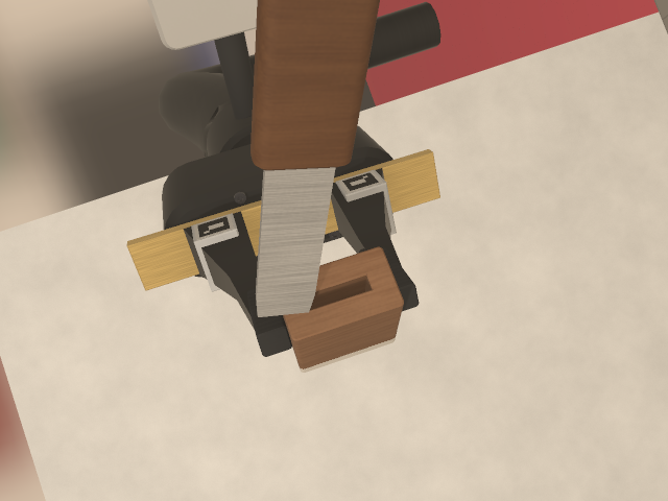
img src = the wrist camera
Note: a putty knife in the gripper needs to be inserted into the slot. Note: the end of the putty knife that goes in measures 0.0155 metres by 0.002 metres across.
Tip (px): (283, 313)
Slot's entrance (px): (338, 292)
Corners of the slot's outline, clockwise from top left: (305, 294), (366, 274), (372, 289), (310, 309)
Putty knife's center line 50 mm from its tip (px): (299, 170)
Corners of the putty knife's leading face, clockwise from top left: (257, 314), (308, 309), (308, 312), (257, 317)
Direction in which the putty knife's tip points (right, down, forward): [-0.13, 0.69, 0.71]
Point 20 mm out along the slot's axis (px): (338, 264)
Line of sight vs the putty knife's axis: 39 degrees
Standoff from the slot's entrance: 1.7 mm
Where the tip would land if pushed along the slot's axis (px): (283, 315)
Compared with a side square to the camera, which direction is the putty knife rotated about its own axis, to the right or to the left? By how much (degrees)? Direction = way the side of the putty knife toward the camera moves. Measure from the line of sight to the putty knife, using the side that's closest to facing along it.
Right, 15 degrees
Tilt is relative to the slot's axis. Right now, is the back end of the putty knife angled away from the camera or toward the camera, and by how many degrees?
Away from the camera, 19 degrees
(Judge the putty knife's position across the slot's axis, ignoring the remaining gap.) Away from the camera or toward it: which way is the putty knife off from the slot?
toward
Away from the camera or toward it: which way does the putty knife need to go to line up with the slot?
away
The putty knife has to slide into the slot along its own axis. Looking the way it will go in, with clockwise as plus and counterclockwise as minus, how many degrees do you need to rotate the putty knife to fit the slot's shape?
-7°
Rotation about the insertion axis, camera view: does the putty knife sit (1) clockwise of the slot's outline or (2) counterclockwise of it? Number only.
1
